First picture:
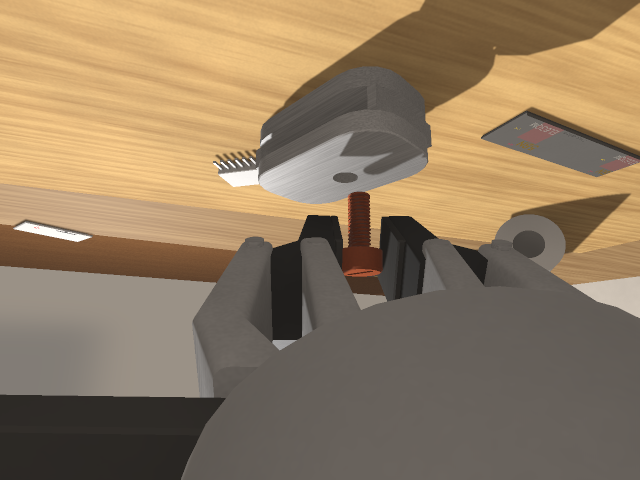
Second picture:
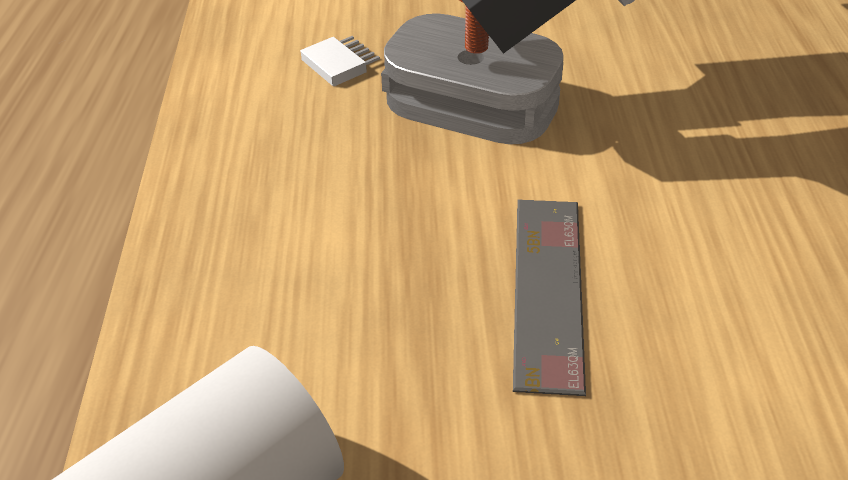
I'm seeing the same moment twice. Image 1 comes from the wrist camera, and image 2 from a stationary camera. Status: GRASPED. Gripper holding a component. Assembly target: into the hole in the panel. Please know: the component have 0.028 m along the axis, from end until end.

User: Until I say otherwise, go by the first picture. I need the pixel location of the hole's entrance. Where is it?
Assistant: (345, 177)
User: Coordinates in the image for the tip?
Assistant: (358, 195)
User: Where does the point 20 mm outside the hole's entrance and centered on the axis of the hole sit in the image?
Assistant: (345, 231)
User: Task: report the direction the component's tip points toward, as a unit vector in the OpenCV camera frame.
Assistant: [0.02, -0.97, 0.24]
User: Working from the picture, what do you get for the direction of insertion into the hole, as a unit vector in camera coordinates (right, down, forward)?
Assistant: [0.02, -0.97, 0.24]
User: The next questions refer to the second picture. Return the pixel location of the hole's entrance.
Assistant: (470, 57)
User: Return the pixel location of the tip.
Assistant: (476, 47)
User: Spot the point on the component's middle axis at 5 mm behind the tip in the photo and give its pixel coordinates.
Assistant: (476, 34)
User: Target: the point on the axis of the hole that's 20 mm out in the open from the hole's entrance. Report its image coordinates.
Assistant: (471, 5)
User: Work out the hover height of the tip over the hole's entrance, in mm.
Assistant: 6.7
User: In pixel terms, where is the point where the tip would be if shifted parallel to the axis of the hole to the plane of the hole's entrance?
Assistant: (476, 64)
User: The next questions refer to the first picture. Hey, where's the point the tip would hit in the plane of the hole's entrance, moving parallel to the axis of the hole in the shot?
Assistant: (358, 177)
